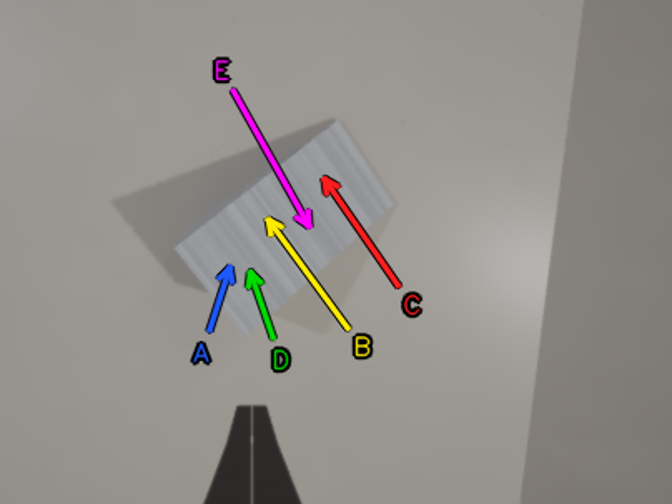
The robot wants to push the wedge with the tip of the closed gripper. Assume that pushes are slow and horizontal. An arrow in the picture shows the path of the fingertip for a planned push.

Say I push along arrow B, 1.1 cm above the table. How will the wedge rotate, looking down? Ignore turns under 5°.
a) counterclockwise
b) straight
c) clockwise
a
